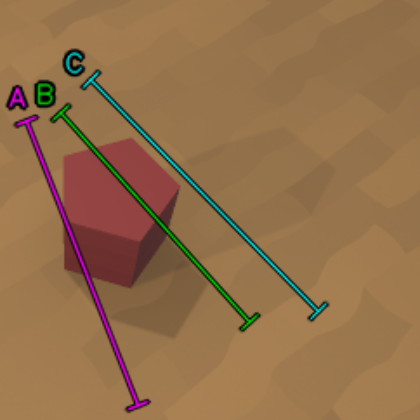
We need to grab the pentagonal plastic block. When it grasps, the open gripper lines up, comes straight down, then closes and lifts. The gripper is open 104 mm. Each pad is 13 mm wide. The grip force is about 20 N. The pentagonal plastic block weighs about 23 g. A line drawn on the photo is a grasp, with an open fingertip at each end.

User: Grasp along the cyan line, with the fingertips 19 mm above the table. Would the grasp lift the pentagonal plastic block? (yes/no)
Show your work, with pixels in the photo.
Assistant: Open fingertips: (90, 79) and (318, 311)
Way in: clear.
Between the pads: nothing. They close 4 mm to the side of it.
Answer: no
